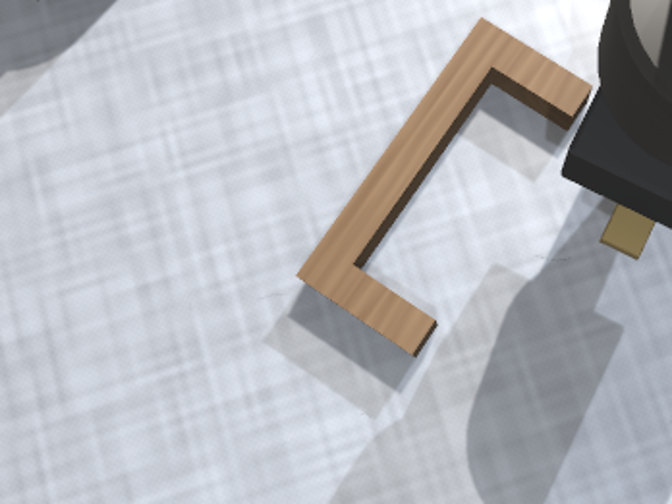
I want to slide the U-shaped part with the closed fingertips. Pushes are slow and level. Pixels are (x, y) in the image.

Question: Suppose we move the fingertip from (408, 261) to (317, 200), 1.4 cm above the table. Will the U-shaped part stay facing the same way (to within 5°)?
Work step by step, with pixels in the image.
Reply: In the image, it goes mostly left.
The center of mass is at (430, 172).
The push's line passes below the center of mass.
Pushing left, below the center of mass, turns it clockwise.
Answer: No.
